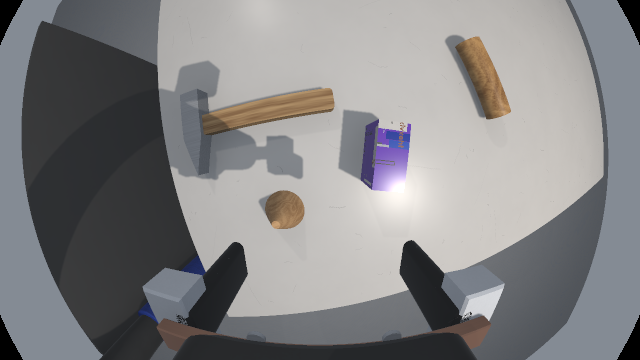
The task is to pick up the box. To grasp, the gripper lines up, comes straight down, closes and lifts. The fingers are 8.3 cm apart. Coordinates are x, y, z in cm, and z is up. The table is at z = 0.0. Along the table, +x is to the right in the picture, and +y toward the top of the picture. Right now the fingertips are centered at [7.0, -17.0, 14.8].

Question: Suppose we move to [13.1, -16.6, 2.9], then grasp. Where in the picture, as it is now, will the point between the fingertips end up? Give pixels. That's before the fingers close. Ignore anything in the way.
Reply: [380, 200]

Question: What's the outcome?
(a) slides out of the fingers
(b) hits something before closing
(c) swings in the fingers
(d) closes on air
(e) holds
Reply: d

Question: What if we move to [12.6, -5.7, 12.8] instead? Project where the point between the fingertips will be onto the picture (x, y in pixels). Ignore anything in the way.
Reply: [415, 63]

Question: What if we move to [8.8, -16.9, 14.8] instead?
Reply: [358, 260]

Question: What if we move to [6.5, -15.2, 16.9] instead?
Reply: [310, 251]

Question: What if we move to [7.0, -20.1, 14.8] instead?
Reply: [323, 306]

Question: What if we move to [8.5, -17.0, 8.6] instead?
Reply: [342, 223]

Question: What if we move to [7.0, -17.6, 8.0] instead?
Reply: [323, 227]

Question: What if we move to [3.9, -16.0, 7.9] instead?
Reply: [285, 207]

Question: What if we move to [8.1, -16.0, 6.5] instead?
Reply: [336, 203]
